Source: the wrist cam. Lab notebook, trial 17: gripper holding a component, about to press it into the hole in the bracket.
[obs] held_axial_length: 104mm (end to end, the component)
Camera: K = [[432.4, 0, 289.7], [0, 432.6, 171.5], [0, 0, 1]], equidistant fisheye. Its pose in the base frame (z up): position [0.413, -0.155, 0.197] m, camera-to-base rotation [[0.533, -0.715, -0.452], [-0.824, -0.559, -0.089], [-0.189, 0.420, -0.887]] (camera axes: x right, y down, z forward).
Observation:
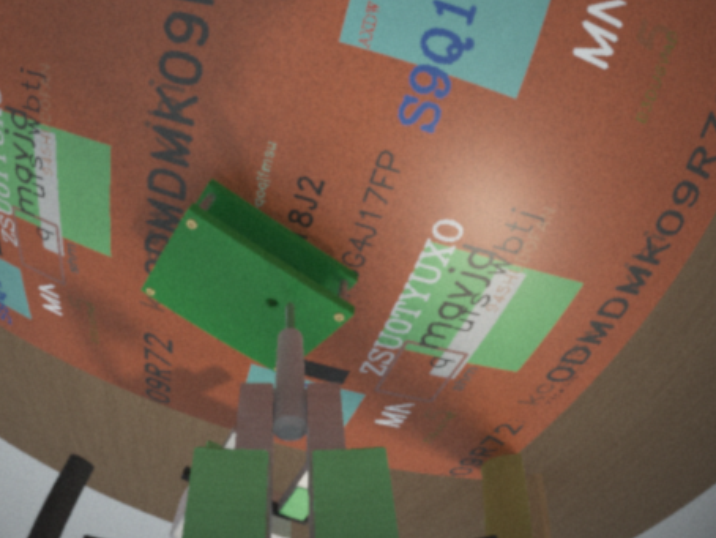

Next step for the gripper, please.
Tilt the component's back end 5° left and 22° to the far side, pivoting on its tip. Shift the component 8.7 mm left and 7.2 mm to the far side. Then push it straight in.
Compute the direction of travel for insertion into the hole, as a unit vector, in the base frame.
[0.00, 0.00, -1.00]
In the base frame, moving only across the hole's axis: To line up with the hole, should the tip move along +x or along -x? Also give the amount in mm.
9.7 mm -x
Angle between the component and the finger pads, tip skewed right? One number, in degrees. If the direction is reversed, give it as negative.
0
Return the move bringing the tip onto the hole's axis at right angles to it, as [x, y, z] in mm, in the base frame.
[-9.7, 5.8, 0.0]
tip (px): [290, 301]
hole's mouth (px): [271, 304]
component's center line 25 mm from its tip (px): [290, 322]
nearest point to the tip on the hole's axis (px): [270, 306]
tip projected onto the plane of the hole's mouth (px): [290, 299]
